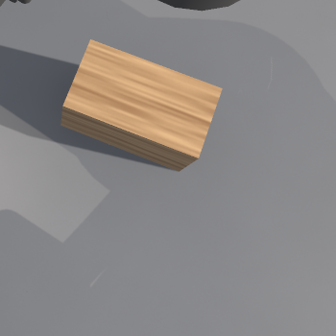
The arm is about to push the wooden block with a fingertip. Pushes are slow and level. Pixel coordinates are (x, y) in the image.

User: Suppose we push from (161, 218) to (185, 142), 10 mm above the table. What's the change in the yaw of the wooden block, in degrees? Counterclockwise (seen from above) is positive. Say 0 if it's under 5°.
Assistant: 27
